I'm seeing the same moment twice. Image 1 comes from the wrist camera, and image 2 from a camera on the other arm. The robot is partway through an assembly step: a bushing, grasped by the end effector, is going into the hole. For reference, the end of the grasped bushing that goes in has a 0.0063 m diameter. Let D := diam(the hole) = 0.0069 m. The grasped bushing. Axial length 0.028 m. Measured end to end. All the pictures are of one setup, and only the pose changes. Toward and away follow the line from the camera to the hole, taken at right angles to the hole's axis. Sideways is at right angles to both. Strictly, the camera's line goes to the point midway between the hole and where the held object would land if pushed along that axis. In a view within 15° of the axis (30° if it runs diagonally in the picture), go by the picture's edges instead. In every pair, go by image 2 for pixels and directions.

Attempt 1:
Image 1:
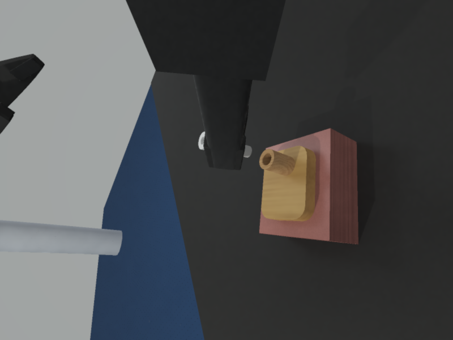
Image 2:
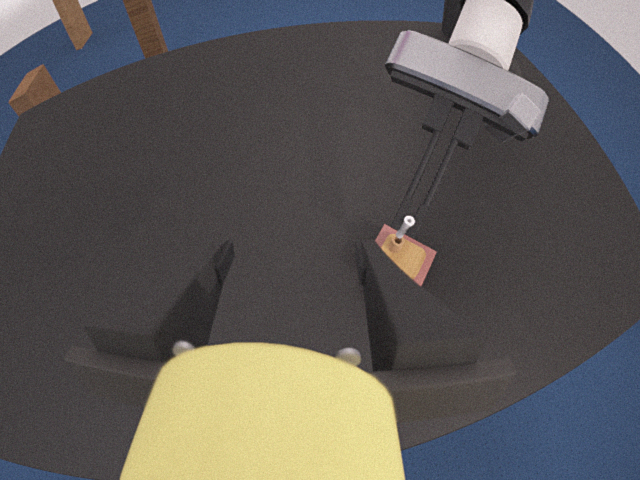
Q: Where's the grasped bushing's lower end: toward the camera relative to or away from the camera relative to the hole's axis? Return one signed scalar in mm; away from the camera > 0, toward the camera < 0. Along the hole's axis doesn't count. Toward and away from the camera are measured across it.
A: -1.7
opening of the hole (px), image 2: [398, 240]
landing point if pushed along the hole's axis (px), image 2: [396, 240]
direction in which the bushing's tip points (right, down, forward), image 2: [-0.07, 0.40, 0.91]

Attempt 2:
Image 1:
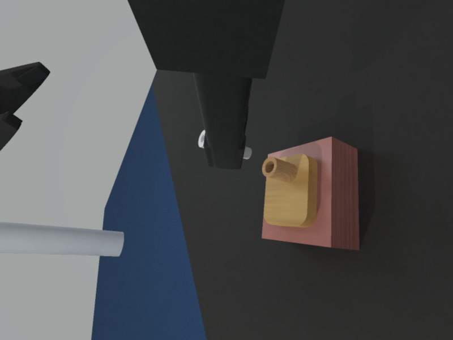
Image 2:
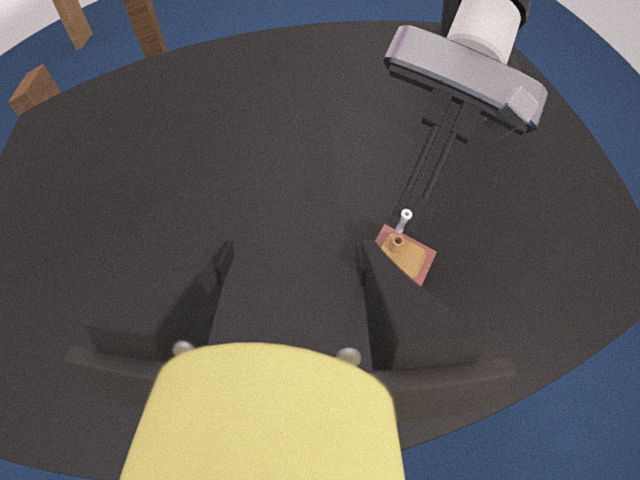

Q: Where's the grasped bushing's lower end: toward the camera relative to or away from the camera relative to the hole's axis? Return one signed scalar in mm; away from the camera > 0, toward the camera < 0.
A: 0.3
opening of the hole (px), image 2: [398, 240]
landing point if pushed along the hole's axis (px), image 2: [395, 238]
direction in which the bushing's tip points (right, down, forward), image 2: [0.00, 0.43, 0.90]

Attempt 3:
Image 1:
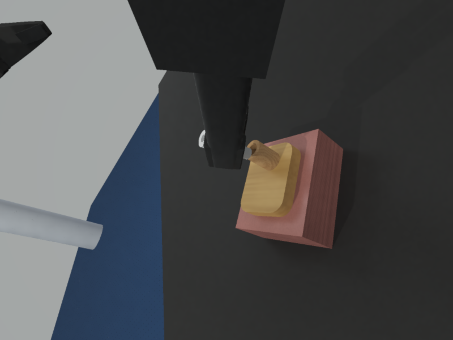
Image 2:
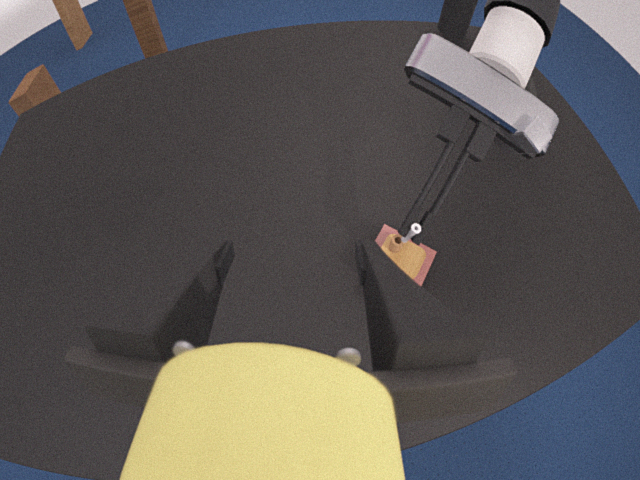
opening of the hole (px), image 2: [398, 240]
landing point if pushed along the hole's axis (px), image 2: [403, 240]
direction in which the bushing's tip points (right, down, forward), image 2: [-0.12, 0.33, 0.94]

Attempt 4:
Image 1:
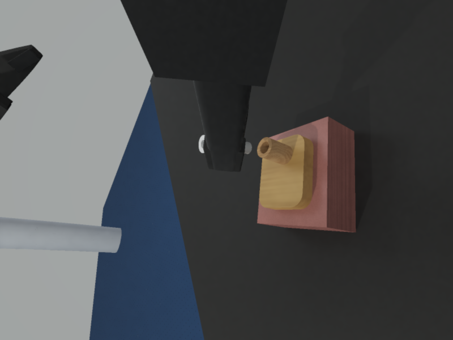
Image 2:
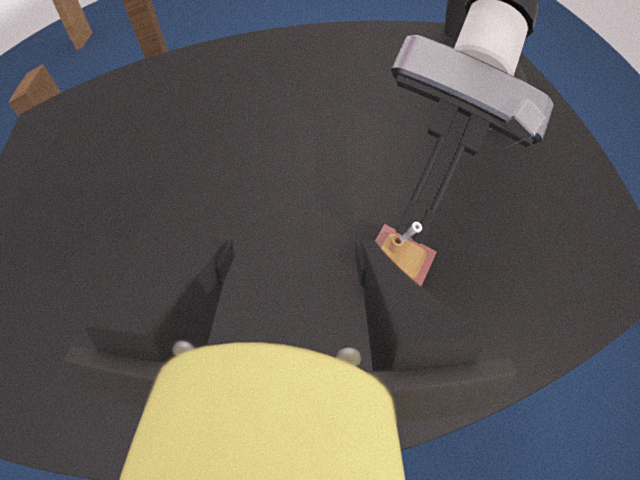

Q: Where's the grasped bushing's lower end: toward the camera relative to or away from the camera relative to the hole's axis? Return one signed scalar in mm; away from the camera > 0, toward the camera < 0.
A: -1.9
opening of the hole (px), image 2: [398, 240]
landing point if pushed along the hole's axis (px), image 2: [400, 243]
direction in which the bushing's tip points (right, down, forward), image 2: [-0.19, 0.33, 0.92]

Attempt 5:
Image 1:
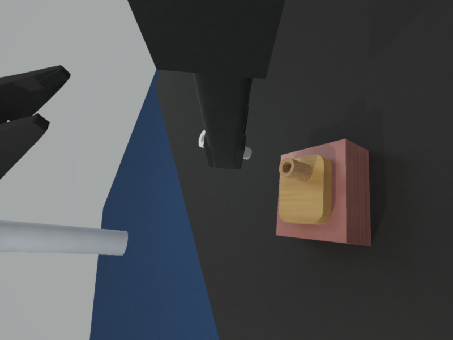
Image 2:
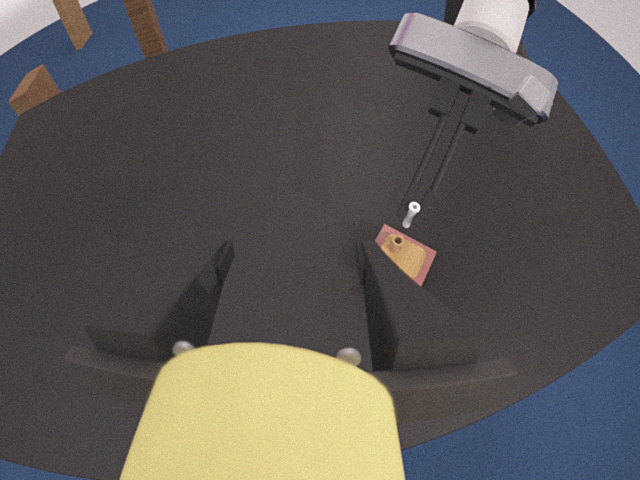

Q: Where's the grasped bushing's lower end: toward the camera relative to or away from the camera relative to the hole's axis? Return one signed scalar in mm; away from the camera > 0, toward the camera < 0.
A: -0.2
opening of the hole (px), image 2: [398, 240]
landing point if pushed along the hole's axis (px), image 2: [398, 240]
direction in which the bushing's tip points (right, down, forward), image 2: [0.00, 0.44, 0.90]

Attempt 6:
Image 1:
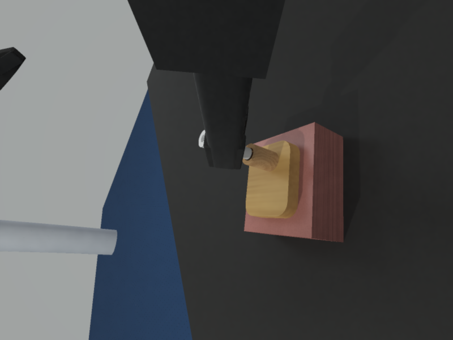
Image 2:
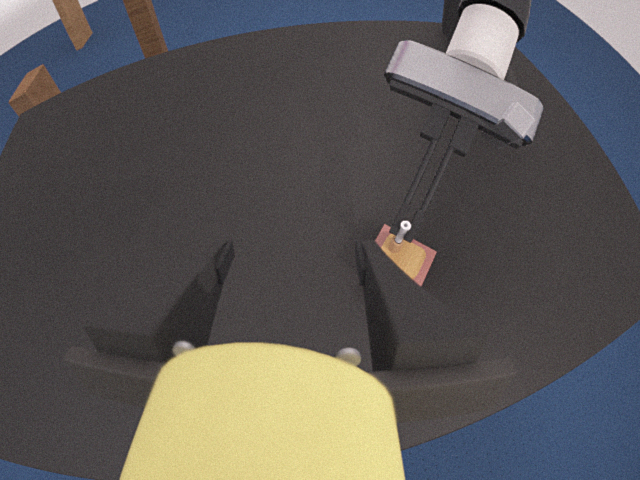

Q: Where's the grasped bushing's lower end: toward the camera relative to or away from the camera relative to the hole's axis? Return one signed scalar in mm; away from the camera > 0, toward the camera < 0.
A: 0.0
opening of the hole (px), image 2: [398, 240]
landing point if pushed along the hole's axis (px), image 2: [398, 240]
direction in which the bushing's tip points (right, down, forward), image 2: [0.00, 0.44, 0.90]
